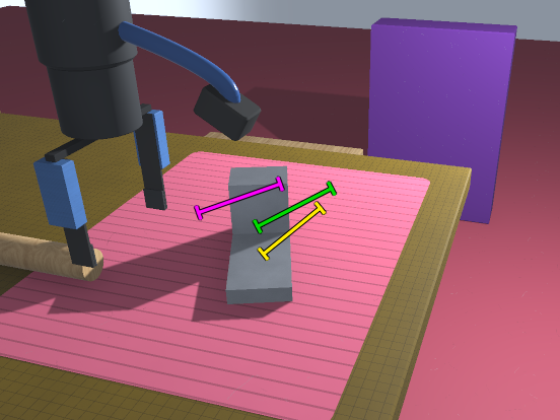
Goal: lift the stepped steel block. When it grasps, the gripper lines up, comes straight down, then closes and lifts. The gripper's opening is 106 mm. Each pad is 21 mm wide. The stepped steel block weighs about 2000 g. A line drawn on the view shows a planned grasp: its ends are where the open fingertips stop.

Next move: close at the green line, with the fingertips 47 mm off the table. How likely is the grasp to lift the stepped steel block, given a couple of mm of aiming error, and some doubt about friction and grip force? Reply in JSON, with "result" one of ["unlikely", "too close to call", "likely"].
{"result": "unlikely"}
